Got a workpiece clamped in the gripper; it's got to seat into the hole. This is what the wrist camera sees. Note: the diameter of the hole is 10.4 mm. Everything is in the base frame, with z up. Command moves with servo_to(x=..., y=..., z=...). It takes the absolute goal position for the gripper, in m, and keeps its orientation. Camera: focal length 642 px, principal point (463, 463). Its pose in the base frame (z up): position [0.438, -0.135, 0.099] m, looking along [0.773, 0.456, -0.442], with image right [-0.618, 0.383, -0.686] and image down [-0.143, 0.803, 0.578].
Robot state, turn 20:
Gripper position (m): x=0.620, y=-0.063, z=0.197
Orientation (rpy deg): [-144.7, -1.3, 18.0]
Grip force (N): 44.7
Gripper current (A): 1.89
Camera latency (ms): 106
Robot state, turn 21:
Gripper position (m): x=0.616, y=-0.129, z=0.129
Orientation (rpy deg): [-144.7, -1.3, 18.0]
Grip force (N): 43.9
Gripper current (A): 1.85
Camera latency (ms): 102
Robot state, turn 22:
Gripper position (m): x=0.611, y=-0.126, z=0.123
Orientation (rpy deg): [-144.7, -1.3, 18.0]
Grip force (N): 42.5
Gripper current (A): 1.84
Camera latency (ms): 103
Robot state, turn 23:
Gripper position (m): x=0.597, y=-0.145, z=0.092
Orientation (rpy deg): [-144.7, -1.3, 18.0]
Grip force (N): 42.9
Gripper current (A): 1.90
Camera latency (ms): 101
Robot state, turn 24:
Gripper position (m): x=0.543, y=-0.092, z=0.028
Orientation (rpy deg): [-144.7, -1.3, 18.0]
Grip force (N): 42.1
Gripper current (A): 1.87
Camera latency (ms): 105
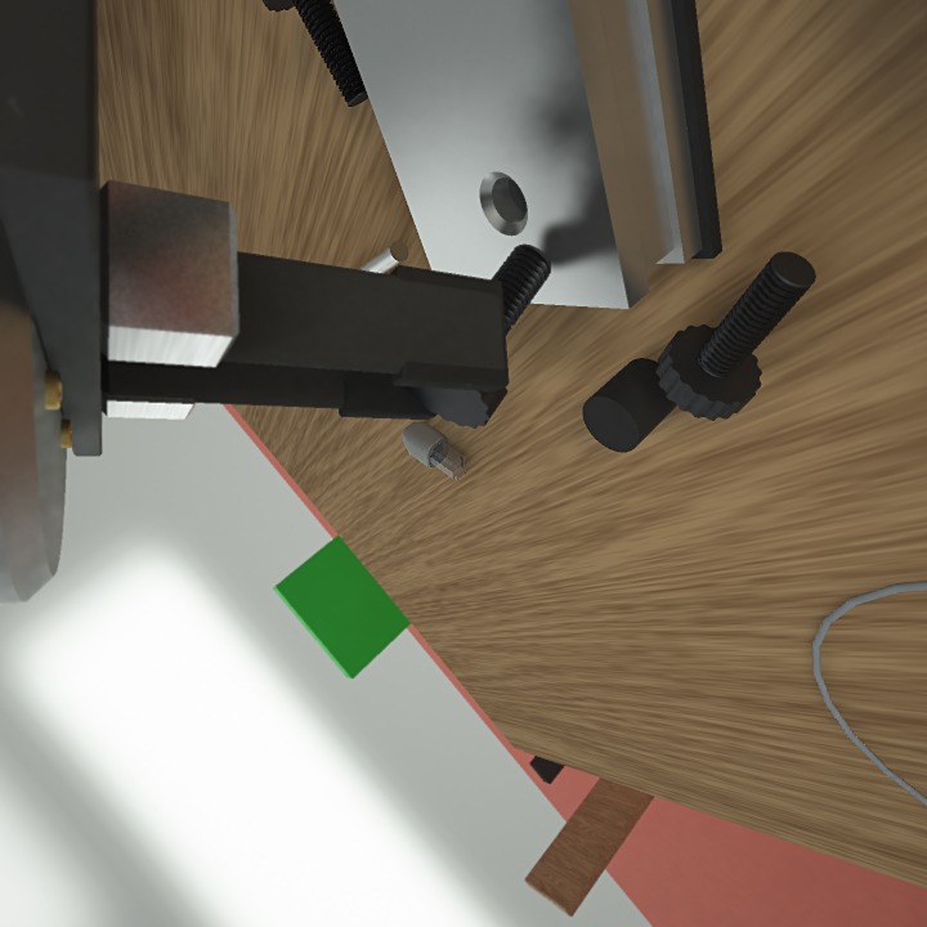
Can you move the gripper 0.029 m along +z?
servo_to(x=0.543, y=-0.092, z=0.057)
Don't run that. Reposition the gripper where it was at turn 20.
servo_to(x=0.620, y=-0.063, z=0.197)
